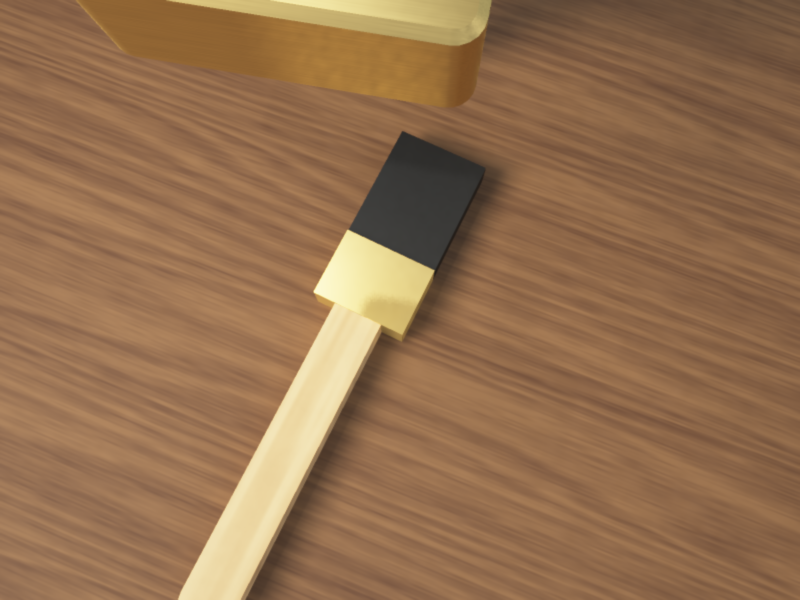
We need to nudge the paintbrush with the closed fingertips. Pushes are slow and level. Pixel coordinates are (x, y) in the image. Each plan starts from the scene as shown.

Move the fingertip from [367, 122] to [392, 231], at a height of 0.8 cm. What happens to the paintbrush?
It slides, and turns clockwise by about 10° (seen from above).

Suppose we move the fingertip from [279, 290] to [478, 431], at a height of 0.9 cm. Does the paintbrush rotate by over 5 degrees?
Yes

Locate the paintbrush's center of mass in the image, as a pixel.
[350, 333]
